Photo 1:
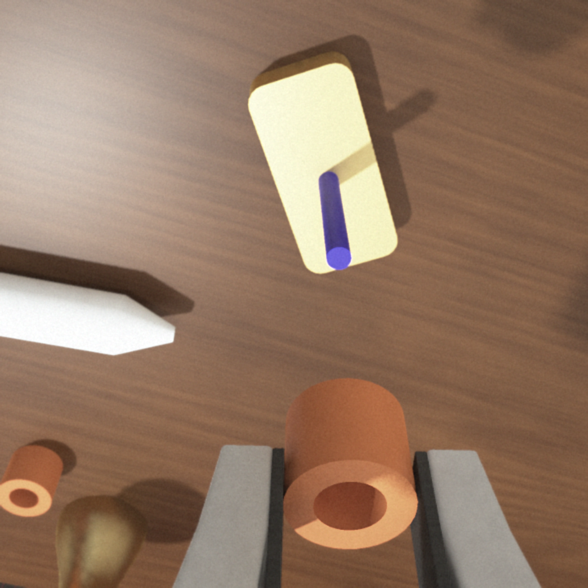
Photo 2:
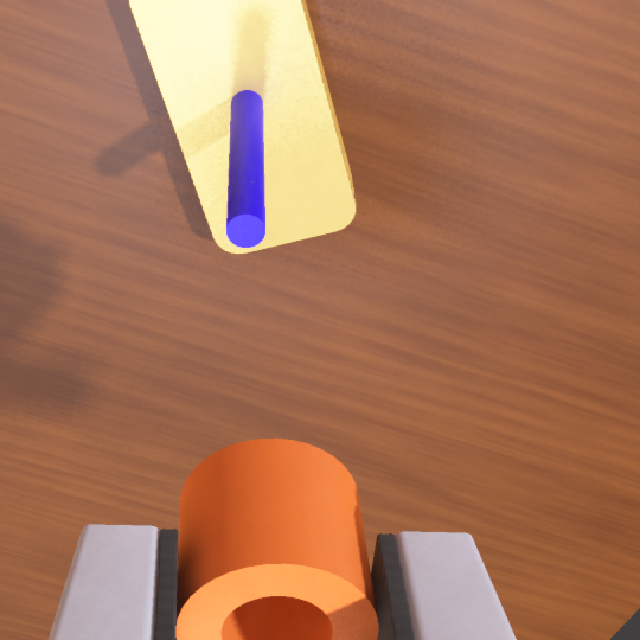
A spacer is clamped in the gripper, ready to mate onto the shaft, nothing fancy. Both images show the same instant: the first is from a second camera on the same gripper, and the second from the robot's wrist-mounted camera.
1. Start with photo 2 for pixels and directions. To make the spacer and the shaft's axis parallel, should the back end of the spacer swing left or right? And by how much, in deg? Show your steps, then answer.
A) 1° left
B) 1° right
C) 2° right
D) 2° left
Leading end at (269, 503)
10 mm back along its center line: (272, 567)
If it were straight, that would be at (270, 569)
The difference has a component of 2.8 px right
At about 8.94 px/mm, that's 2.8 / 8.94 = 0.3 mm
Its back end leans asin(0.3 / 10) = 2° that way, so its leading end points left
So: D

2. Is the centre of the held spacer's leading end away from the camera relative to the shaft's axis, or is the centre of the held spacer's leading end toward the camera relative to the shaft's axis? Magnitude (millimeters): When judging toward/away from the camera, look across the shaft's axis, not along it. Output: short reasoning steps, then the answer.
Photo 2: leading end at (269, 503), shaft at (245, 231)
Photo 1: leading end at (344, 422), shaft at (338, 258)
Let g be the gap along the axis, d the offset away from photo 2's camera, and s the offset to the right in photo 2
s ≈ 3.1 mm
In photo 2 it looks 32.5 mm out along the axis: 0.53 g + 0.85 d - 0.01 s = 32.5
In photo 1 it looks 29.4 mm out along the axis: 0.51 g - 0.86 d - 0.1 s = 29.4
Solving: g = 59.9 mm, d = 0.9 mm
So: away, 0.9 mm

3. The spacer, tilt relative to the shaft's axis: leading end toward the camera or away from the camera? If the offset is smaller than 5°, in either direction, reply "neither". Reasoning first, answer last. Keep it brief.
Leading end at (269, 503)
10 mm back along its center line: (272, 567)
If it were straight, that would be at (270, 569)
The difference has a component of 1.2 px toward the camera
At about 5.98 px/mm, that's 1.2 / 5.98 = 0.2 mm
Its back end leans asin(0.2 / 10) = 1° that way, so its leading end points away from the camera
So: neither

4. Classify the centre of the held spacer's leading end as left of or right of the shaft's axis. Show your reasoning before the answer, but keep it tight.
Leading end at (269, 503), shaft at (245, 231)
Gap along the axis ≈ 60.0 mm
Pushed straight on, it lands at (264, 235)
Its miss has a component of 18.6 px right
Scale that way ≈ 6.1 px/mm
Offset = 18.6 / 6.1 = 3.0 mm
So: right
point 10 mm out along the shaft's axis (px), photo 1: (341, 279)
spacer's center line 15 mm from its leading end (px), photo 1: (348, 487)
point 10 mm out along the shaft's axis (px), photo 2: (245, 265)
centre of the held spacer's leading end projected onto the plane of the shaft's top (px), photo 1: (326, 256)
